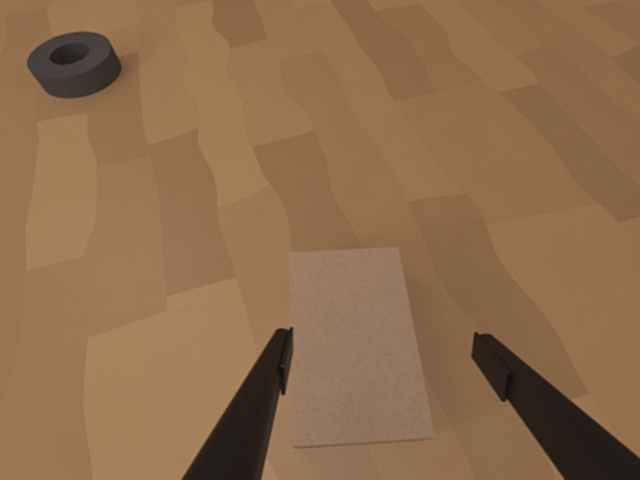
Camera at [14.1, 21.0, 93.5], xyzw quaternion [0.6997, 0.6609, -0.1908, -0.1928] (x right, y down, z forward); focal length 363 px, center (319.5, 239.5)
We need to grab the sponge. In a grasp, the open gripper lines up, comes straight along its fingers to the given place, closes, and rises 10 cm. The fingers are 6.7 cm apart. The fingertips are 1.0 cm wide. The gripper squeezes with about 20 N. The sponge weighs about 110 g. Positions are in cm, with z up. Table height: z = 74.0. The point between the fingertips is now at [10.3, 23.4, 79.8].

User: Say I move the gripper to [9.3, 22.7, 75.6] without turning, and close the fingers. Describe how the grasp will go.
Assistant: It's held firmly, and lifts cleanly.
